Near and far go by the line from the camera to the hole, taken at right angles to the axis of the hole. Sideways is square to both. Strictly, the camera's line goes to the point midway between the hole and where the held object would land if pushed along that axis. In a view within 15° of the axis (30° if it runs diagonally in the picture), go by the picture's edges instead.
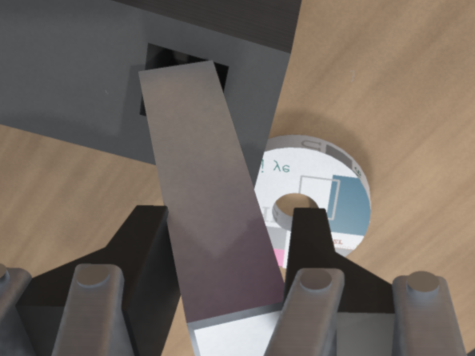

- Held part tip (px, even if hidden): (180, 94)
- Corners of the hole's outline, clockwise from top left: (148, 42), (229, 66), (214, 135), (139, 114)
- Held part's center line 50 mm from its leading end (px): (221, 255)
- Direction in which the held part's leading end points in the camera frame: [-0.28, -0.74, 0.61]
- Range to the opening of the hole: 15.9 cm
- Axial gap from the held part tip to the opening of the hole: 3.8 mm
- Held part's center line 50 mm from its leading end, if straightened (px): (118, 224)
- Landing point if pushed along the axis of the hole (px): (184, 87)
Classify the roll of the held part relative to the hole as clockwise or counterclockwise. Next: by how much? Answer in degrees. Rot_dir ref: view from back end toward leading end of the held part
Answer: Counterclockwise, 17°
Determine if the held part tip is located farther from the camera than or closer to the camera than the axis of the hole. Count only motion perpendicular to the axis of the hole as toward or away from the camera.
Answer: Closer
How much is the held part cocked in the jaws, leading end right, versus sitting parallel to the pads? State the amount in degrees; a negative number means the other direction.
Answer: -19
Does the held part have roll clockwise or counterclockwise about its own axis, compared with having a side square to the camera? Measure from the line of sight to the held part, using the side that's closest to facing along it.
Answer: Clockwise
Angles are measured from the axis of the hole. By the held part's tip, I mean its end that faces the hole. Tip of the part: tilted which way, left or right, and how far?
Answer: 22° to the left
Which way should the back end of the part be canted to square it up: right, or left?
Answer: It should be canted left.
